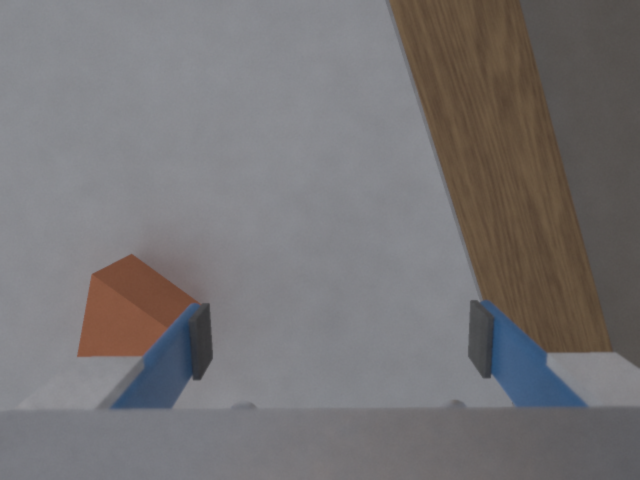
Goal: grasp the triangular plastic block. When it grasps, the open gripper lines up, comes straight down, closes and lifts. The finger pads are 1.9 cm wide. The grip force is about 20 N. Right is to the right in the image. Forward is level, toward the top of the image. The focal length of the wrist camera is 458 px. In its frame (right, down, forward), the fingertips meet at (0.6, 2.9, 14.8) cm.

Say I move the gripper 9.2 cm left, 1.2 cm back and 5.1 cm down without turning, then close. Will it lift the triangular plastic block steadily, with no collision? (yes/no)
yes

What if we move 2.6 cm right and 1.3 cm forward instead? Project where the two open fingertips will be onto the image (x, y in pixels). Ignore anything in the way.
(290, 294) and (552, 291)

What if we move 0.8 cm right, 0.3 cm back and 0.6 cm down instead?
(239, 334) and (486, 331)
